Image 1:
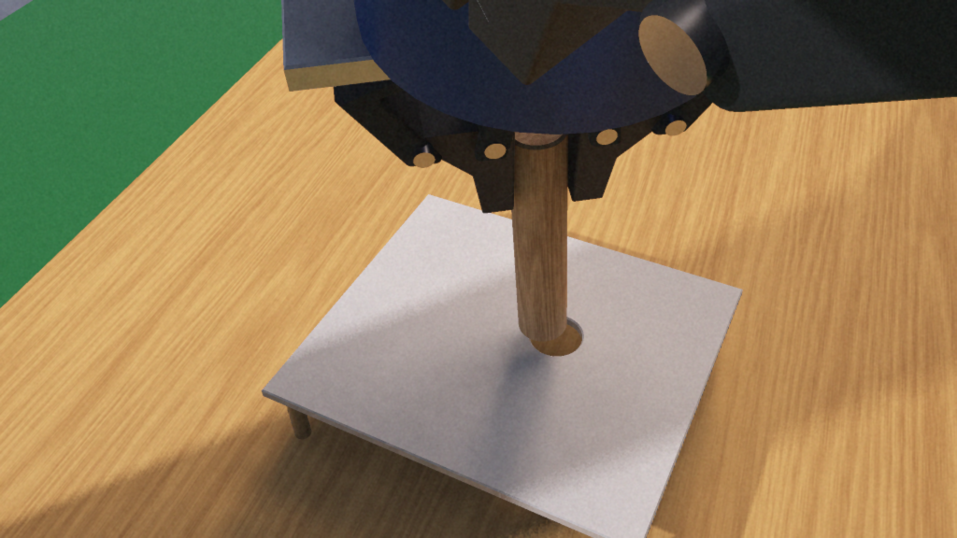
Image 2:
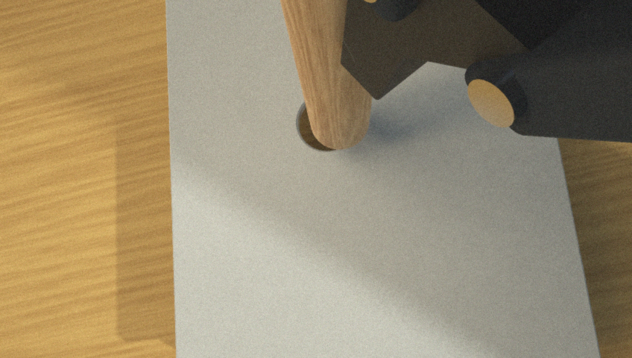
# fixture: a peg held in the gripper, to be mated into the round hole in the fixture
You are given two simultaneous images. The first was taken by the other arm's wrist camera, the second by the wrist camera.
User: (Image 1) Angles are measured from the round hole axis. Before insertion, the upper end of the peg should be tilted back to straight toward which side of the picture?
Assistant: Right
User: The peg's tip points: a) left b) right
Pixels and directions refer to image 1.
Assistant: b
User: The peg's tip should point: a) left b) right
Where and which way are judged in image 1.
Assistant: a
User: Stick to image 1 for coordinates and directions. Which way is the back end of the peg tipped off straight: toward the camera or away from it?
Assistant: The back end is tipped toward the camera.
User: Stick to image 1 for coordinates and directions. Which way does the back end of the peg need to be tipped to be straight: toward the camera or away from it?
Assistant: The back end needs to be tipped away from the camera.
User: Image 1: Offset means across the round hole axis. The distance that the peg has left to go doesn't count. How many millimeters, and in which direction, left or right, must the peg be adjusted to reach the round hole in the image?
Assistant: 4.0 mm, right
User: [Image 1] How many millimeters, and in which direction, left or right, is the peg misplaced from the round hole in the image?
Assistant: 4.0 mm, left
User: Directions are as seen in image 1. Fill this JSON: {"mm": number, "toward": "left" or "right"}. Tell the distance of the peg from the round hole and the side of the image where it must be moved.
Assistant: {"mm": 4.0, "toward": "right"}
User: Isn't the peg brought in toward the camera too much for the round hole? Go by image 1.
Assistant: Yes
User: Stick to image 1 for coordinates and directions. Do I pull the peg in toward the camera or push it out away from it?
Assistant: Push it out away from the camera, 2.1 mm.
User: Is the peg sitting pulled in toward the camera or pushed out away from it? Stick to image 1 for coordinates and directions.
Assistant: Pulled in toward the camera, 2.1 mm.
